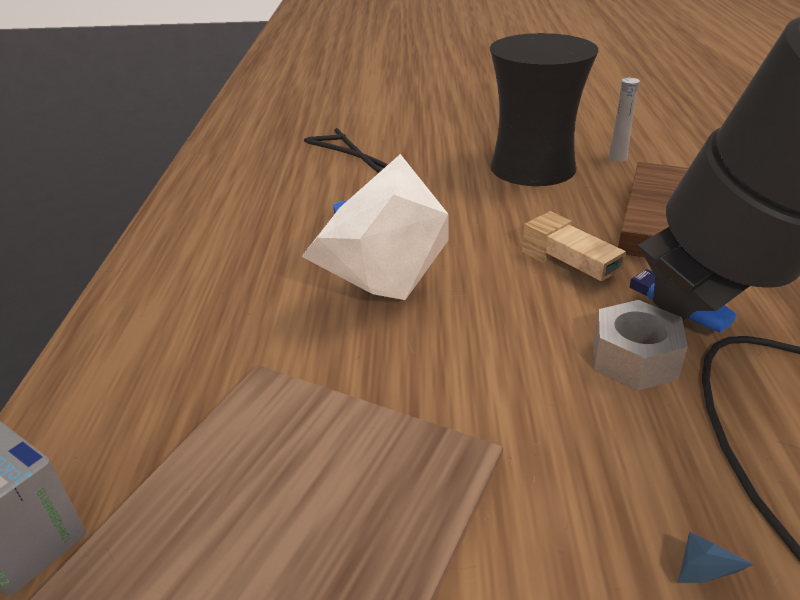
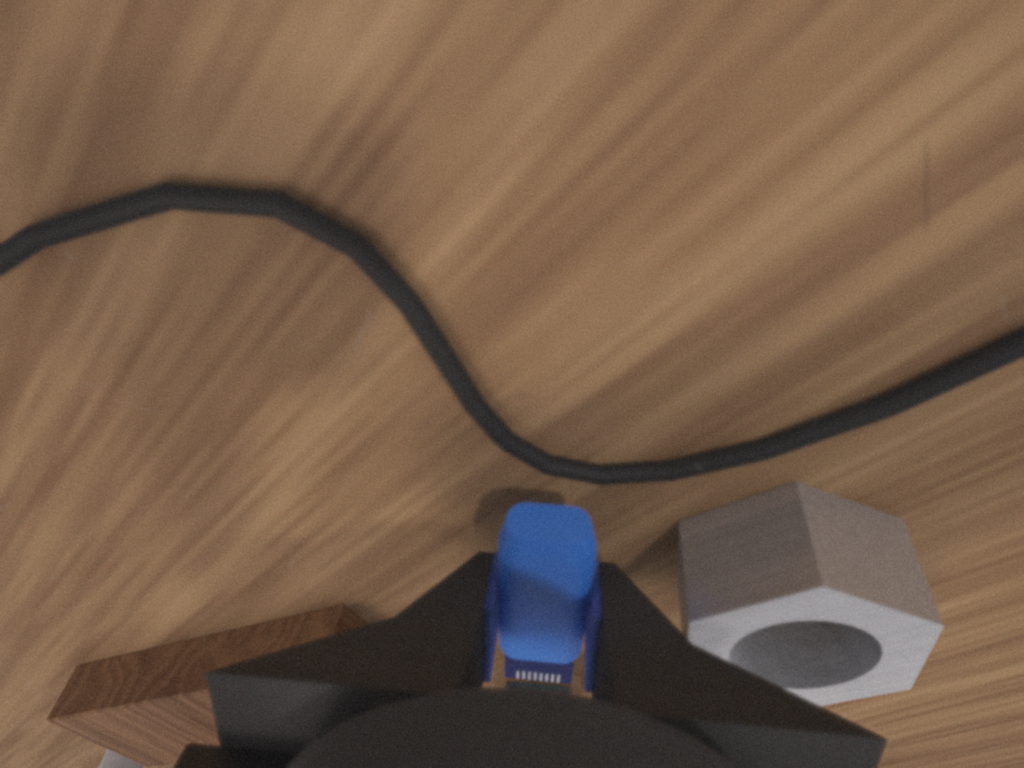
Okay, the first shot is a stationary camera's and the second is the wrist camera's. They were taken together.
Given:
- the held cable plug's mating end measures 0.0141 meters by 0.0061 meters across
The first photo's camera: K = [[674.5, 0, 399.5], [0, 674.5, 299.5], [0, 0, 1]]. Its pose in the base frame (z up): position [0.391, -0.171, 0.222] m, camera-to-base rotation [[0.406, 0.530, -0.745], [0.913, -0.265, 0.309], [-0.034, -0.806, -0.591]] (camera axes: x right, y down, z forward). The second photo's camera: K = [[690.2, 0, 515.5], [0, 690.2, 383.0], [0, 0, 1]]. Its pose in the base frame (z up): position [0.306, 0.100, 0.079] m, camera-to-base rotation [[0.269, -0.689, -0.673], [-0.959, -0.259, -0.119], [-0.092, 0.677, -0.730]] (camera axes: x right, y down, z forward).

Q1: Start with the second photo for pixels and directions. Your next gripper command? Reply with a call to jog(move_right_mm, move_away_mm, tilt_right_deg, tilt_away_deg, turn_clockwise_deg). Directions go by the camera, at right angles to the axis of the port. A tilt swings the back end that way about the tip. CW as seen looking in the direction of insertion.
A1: jog(0.2, 0.0, 0, 0, 0)
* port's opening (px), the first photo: x=613, y=266
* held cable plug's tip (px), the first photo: x=637, y=278
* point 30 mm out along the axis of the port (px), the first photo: x=661, y=289
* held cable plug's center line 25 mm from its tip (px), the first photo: x=679, y=298
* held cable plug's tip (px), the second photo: x=538, y=667
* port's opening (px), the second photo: x=537, y=697
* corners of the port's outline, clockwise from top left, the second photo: x=506, y=679, x=570, y=686, x=569, y=716, x=503, y=709
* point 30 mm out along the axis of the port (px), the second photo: x=541, y=634
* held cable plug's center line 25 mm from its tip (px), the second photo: x=542, y=607
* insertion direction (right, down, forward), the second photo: [-0.01, 0.73, 0.68]
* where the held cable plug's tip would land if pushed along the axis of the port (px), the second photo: x=536, y=697
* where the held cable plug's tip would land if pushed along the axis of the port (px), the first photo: x=613, y=266
